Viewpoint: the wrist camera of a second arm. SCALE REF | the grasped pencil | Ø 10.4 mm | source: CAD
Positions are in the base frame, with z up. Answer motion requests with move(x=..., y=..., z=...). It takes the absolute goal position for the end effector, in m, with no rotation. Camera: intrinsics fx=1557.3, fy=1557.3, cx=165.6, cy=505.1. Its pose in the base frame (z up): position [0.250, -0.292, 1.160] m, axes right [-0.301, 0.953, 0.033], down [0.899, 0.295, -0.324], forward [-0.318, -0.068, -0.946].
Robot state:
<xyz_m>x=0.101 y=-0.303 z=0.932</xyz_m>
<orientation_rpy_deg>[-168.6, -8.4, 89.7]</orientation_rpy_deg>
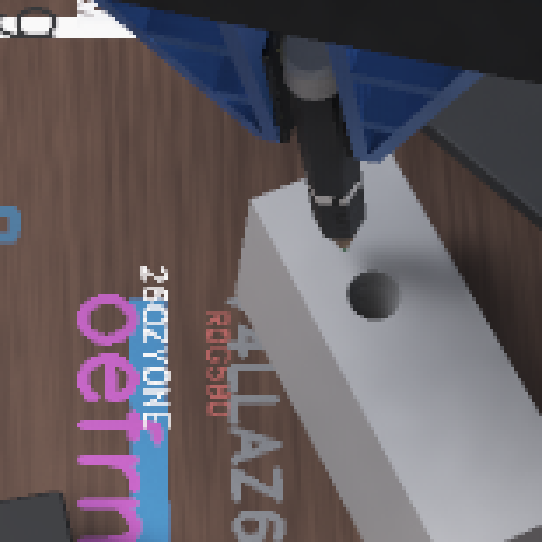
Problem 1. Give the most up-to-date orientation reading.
[-168.6, -8.4, 89.7]
